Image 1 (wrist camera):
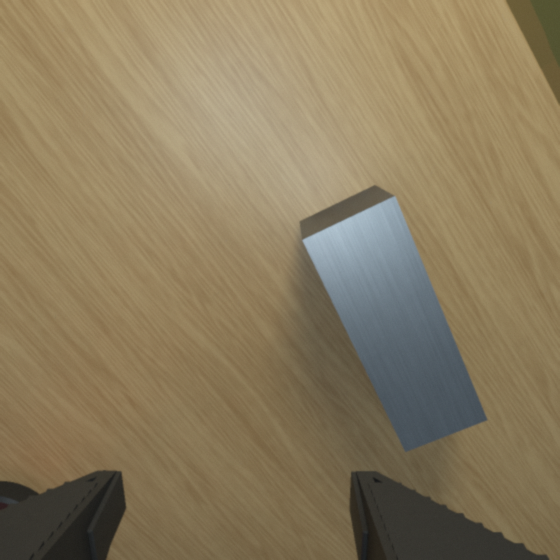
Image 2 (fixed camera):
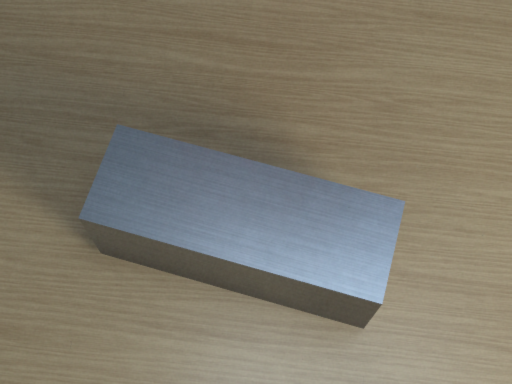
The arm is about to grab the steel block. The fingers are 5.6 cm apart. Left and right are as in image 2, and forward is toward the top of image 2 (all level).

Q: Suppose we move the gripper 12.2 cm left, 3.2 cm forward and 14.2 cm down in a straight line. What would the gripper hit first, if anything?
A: Nothing
